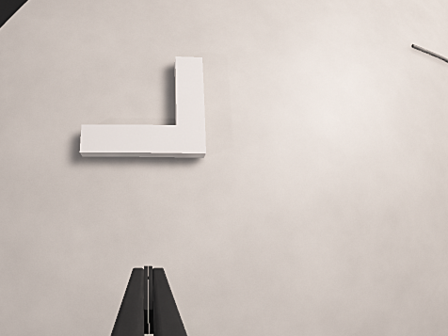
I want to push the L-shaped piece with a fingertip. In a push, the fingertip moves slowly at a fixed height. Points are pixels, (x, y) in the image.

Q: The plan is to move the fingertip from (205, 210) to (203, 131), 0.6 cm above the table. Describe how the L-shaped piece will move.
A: It slides, and turns counterclockwise by about 20° (seen from above).
